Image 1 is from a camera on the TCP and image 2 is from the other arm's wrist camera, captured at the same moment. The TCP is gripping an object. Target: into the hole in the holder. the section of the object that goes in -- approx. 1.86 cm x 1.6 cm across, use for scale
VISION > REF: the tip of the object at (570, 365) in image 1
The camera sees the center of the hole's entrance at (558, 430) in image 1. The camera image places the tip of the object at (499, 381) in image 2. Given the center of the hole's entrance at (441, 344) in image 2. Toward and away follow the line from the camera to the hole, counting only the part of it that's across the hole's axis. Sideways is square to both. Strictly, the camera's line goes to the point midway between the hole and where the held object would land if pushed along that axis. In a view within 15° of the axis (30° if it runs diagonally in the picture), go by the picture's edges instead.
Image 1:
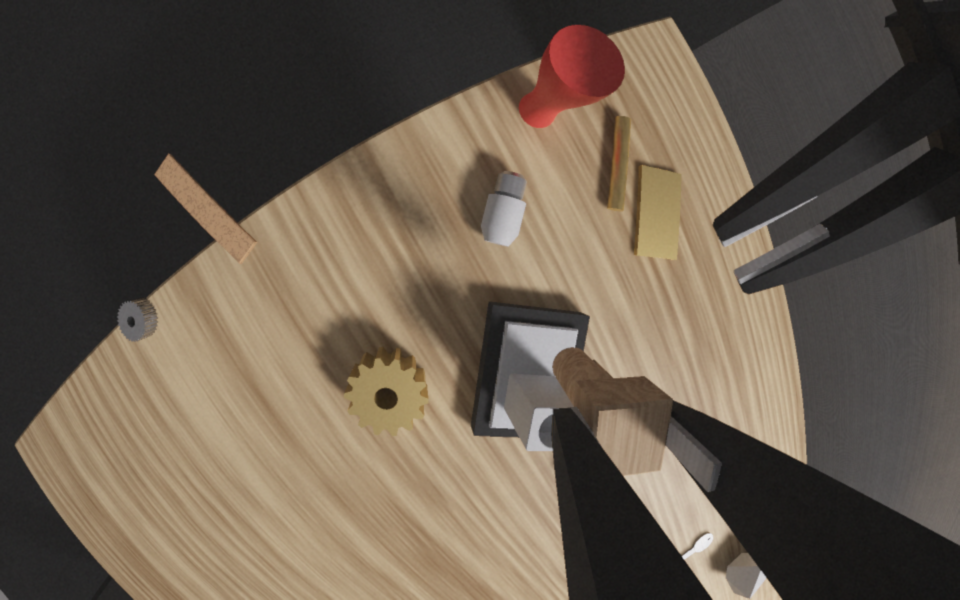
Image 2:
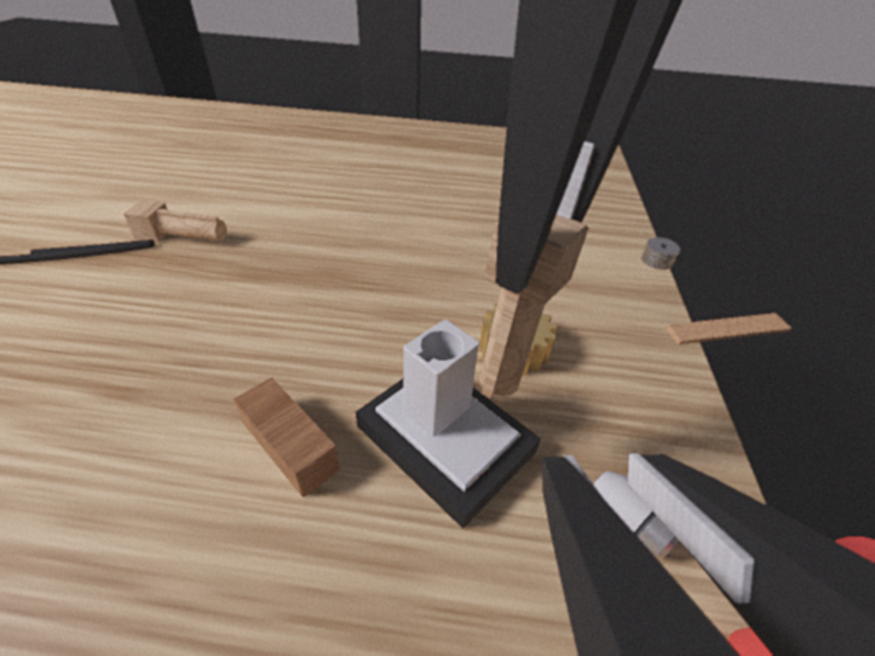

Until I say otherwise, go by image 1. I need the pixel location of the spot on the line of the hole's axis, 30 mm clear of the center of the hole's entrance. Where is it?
(584, 464)
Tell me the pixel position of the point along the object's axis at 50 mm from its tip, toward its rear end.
(609, 414)
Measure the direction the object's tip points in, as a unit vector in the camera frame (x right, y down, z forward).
[-0.03, -0.14, 0.99]
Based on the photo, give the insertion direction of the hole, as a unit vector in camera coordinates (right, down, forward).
[-0.16, -0.15, 0.98]
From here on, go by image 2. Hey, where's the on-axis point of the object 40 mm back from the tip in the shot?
(522, 299)
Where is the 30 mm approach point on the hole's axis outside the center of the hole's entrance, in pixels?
(445, 291)
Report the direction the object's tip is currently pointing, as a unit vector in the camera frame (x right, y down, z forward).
[-0.12, 0.79, 0.60]
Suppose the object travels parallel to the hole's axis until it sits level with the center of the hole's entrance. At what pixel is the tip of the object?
(498, 383)
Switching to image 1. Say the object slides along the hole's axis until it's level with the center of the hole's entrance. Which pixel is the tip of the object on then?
(569, 364)
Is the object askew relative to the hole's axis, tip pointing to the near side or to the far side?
Far side
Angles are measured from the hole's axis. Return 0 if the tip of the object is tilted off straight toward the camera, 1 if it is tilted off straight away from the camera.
1
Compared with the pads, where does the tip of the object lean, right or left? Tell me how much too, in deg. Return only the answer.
0.0°
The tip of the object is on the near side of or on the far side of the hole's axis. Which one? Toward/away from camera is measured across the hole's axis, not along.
Near side
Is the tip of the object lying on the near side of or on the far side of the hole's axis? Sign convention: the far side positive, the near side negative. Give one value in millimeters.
-20.6
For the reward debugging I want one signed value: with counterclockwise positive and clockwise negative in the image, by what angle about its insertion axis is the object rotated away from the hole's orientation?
8.6°
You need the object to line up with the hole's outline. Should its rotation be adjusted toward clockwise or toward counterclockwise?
It should be adjusted toward clockwise.
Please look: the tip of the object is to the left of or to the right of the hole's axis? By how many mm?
Right, 23.2 mm
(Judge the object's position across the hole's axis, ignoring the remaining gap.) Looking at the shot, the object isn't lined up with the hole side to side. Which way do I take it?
Left
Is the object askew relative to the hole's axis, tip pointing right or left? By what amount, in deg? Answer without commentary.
Right, 5.5°
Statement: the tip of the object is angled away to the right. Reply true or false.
true
